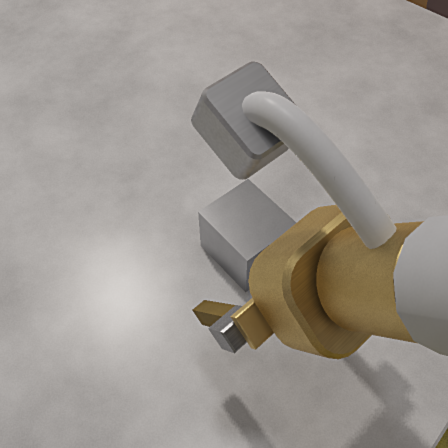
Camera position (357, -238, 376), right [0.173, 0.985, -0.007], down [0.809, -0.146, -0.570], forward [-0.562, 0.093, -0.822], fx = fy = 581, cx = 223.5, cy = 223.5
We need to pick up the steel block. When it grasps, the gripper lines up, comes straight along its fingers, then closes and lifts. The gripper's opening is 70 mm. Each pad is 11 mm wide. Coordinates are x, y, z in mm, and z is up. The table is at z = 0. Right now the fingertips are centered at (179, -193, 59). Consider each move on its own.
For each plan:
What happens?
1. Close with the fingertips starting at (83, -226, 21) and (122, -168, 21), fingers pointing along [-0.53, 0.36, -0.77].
A finger hits the steel block on the way in.
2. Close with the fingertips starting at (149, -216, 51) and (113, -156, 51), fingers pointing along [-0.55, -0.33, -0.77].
The fingers miss it, and close on air.
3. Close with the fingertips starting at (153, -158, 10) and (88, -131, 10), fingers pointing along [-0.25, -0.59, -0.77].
A finger catches its edge, and pushes it aside.
